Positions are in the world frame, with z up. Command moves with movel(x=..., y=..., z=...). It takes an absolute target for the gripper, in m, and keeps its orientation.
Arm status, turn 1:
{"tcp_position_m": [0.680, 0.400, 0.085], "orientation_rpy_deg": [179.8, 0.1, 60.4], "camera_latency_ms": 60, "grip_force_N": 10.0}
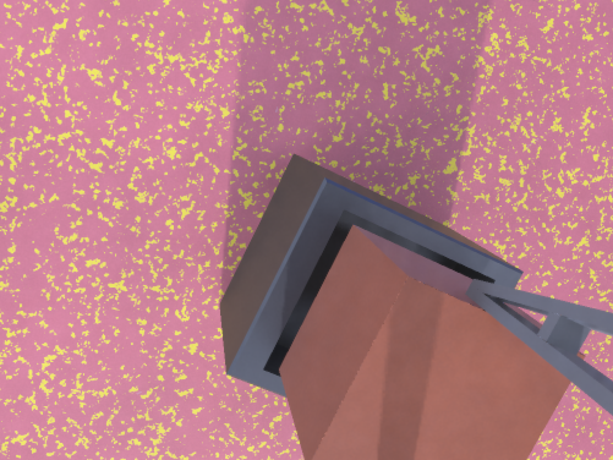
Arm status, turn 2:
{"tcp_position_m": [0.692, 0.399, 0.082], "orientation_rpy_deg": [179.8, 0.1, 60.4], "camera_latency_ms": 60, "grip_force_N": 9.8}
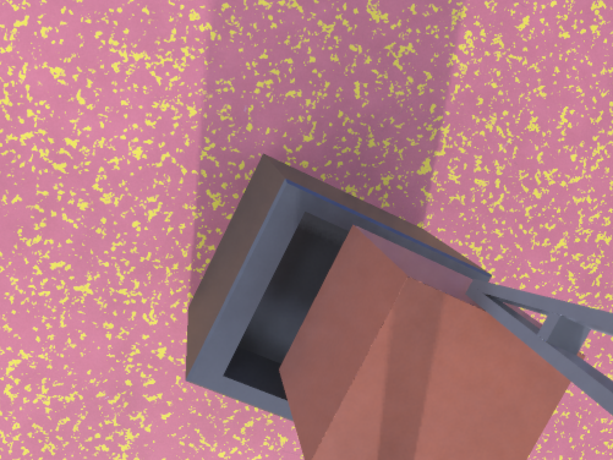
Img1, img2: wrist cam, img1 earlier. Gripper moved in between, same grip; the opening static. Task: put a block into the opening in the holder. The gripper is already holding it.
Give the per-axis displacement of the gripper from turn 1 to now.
[0.012, -0.001, -0.003]

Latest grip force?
9.8 N
